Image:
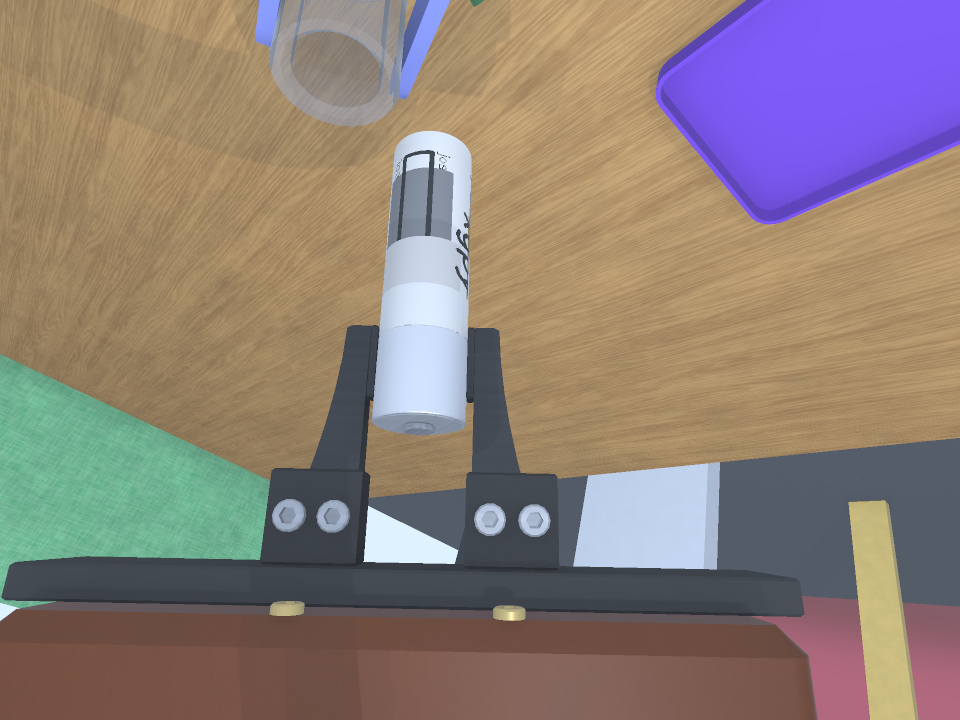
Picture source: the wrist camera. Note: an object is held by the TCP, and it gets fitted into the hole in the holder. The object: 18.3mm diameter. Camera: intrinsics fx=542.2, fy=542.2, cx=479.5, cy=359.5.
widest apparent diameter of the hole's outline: 96 px
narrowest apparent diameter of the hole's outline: 70 px
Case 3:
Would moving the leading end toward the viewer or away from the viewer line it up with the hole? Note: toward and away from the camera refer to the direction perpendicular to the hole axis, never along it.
toward
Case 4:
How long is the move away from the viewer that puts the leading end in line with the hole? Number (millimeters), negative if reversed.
-8
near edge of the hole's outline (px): (335, 38)
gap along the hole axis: 10 mm
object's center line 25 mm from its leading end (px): (428, 248)
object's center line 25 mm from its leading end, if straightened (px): (428, 248)
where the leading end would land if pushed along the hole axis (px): (435, 124)
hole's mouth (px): (336, 78)
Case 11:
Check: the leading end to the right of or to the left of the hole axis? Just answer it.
right
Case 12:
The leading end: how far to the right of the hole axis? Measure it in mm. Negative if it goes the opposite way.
+23
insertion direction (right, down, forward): [0.01, -0.93, 0.36]
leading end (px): (433, 158)
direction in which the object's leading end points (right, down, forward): [0.01, -0.94, 0.35]
